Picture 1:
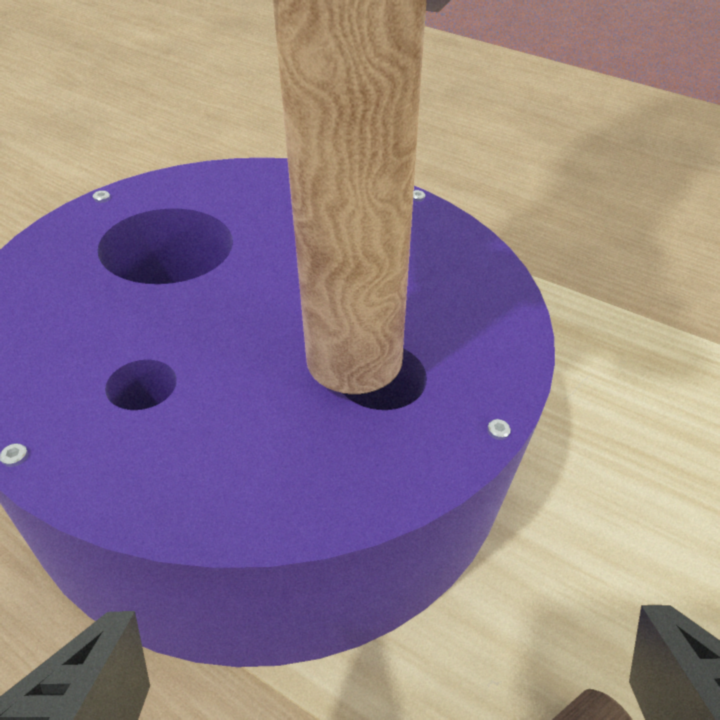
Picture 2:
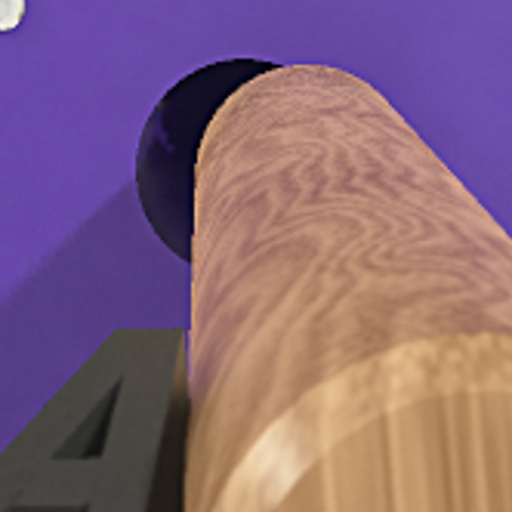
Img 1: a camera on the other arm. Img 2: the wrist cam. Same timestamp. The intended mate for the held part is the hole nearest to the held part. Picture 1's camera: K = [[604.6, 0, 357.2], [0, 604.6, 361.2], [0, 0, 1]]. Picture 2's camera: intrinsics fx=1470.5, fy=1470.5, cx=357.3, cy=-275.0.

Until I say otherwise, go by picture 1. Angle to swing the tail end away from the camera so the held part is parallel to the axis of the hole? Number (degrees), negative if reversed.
1
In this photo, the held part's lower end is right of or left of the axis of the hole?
Left
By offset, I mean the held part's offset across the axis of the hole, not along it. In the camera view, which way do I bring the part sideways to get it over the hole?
To the right
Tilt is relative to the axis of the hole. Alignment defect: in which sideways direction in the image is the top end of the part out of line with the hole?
Left
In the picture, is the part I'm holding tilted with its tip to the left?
No
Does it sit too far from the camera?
No.
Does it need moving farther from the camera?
Yes.
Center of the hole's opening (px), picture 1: (380, 374)
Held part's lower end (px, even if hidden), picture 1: (354, 362)
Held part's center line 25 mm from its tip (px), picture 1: (353, 295)
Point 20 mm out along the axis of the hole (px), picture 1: (387, 324)
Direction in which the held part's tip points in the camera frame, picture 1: [0.01, 0.70, 0.72]
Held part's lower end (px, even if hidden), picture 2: (304, 173)
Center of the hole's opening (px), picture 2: (242, 167)
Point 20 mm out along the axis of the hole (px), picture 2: (234, 198)
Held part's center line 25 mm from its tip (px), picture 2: (319, 214)
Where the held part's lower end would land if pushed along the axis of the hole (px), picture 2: (304, 166)
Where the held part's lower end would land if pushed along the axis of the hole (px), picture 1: (353, 374)
